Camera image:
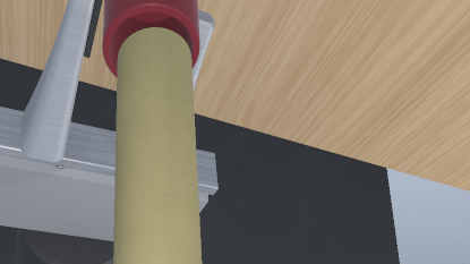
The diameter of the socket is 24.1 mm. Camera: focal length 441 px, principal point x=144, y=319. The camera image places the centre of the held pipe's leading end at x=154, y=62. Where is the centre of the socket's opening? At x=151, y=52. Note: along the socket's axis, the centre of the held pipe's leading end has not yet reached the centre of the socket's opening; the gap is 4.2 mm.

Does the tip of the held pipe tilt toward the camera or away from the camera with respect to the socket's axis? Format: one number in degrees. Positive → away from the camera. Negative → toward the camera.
0
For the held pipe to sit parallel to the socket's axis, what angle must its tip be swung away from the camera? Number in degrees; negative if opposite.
0
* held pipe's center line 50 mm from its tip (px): x=156, y=215
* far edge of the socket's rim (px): x=151, y=86
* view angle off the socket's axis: 41°
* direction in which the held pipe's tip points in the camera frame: [0.00, -0.95, 0.32]
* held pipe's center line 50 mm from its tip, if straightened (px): x=156, y=215
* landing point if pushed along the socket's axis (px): x=154, y=51
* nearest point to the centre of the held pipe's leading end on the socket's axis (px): x=151, y=63
